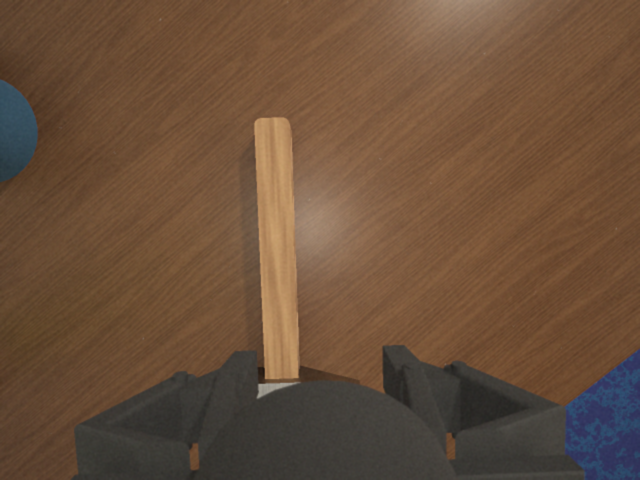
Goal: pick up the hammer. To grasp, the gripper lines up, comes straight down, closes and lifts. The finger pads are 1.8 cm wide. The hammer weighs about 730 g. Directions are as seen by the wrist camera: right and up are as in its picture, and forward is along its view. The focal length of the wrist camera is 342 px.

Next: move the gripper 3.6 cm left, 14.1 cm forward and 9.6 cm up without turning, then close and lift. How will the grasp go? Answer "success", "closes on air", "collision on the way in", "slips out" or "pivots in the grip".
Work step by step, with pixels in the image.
Open fingertips: (244, 186) and (306, 184)
Their height above the table: 1.2 cm
Way in: clear.
The fingers overlap it by 1.0 cm from their tips.
Width at the pads: 2.6 cm
Once gripped, the pads press on it head-on.
Weight: about 730 g
Center of mass: (278, 377), 16.0 cm horizontally from the middle of where it's gripped
That's more twist than the pads can resist.
Answer: pivots in the grip

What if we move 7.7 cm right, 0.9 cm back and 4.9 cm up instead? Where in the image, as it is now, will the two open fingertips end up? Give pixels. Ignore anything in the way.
(460, 249) and (593, 245)

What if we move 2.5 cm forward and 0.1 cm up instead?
(267, 348) and (372, 344)

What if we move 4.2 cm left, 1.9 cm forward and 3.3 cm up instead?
(172, 282) and (283, 278)

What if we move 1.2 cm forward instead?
(262, 361) and (377, 357)
